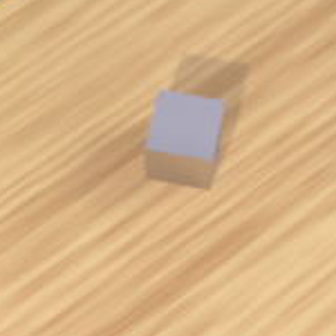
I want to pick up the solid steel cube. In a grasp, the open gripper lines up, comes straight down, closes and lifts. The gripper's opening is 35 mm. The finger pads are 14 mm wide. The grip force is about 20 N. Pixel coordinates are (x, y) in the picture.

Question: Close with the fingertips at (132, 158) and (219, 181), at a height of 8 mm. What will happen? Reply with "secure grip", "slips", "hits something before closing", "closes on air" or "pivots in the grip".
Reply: secure grip
